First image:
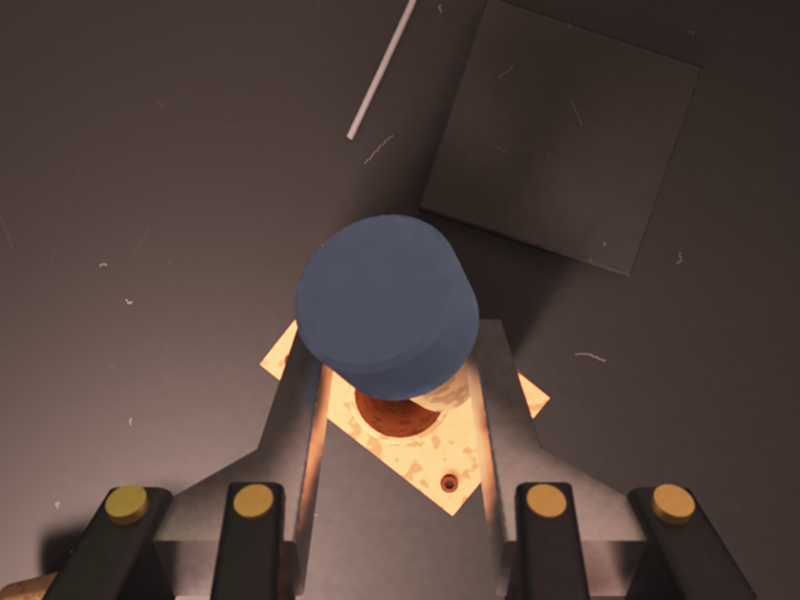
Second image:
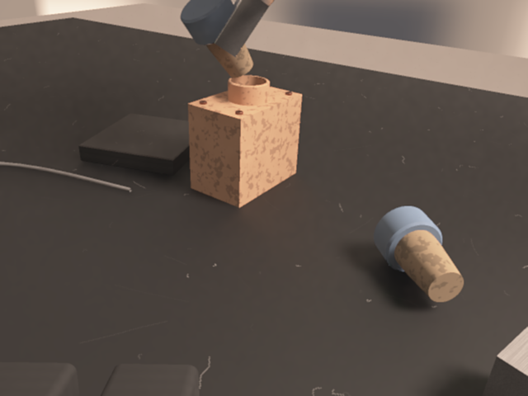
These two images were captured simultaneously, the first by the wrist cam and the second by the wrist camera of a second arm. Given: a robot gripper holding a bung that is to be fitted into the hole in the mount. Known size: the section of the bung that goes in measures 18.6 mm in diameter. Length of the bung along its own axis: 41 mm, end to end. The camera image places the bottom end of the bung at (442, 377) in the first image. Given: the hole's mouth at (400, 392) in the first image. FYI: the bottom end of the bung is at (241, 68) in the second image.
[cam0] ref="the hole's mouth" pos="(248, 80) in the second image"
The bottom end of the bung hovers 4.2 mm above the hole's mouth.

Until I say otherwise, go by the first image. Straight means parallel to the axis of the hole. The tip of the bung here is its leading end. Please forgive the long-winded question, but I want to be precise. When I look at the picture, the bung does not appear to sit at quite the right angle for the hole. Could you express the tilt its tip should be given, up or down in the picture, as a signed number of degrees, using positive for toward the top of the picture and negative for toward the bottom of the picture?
+28°
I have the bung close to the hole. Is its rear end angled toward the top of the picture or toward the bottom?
Top
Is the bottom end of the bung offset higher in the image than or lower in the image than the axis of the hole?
higher
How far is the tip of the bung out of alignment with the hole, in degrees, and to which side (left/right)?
18 degrees, right
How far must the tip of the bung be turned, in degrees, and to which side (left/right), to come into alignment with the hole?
18 degrees, left
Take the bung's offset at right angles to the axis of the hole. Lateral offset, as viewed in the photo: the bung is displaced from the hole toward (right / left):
Right
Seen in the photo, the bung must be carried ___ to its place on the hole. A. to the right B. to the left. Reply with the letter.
B
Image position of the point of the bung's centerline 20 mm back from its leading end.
(414, 340)
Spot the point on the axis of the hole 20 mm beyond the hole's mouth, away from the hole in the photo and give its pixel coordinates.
(400, 416)
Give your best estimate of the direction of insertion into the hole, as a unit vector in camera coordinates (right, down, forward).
[0.00, -0.06, 1.00]
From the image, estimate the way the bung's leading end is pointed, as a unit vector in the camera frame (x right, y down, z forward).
[0.31, 0.43, 0.85]
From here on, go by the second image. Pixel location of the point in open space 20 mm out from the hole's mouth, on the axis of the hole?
(249, 42)
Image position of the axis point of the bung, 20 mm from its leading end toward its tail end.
(223, 38)
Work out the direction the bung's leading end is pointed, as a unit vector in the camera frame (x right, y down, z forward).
[0.42, 0.58, 0.70]
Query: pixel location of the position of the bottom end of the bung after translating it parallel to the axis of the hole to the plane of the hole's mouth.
(241, 76)
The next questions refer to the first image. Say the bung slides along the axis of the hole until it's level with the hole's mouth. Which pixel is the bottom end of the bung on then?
(441, 373)
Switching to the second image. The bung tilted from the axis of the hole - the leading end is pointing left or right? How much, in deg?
28° right
